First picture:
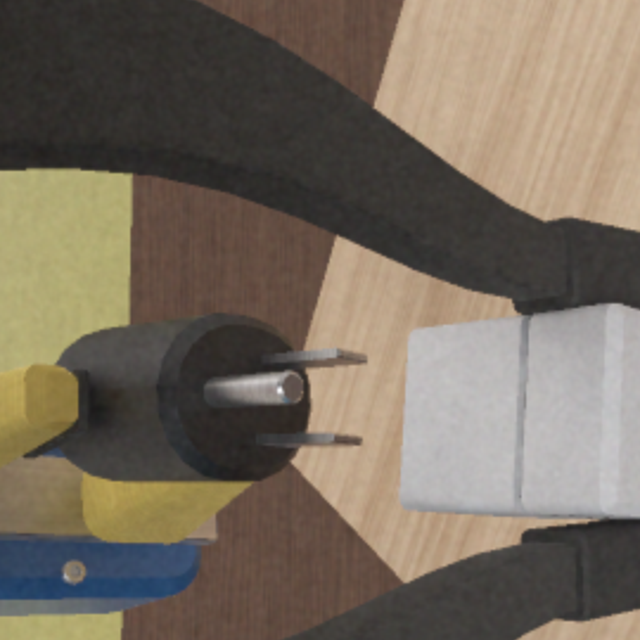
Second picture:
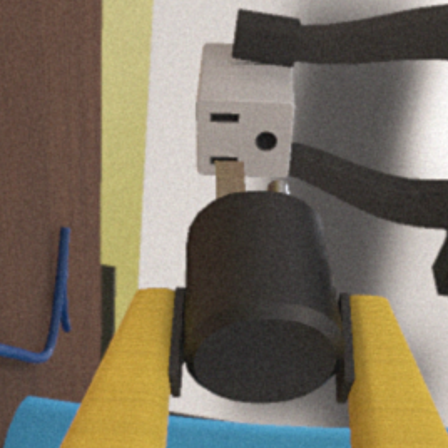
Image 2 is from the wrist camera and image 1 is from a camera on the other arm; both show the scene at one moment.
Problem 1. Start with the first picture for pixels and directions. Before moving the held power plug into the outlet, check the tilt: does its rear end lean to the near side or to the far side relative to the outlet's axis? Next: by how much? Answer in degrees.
Near side, 3 deg
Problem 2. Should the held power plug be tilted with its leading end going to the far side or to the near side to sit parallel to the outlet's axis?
Near side
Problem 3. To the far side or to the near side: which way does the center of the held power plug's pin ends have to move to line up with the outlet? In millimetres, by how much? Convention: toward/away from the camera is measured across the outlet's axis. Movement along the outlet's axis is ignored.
Far side, 1 mm
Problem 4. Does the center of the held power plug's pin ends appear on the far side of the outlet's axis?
No
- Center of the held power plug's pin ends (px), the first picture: (324, 392)
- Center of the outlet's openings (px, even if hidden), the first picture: (473, 428)
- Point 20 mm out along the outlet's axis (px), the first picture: (374, 433)
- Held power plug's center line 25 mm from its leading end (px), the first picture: (220, 399)
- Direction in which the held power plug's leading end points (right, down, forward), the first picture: [0.81, -0.03, -0.58]
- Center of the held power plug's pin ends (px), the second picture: (251, 187)
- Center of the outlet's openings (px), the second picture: (243, 140)
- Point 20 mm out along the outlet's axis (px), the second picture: (242, 185)
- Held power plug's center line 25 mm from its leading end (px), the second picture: (256, 259)
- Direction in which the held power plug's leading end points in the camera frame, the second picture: [-0.03, -0.74, 0.67]
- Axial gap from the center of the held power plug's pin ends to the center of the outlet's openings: 29 mm
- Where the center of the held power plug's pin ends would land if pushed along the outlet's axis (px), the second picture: (252, 119)
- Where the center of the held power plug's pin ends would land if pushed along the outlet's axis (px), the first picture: (465, 380)
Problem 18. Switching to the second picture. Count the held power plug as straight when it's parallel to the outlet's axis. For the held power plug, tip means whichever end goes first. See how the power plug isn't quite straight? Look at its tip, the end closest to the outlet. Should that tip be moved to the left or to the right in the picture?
Right
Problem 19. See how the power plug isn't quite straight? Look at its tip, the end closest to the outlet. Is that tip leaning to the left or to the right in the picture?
Left
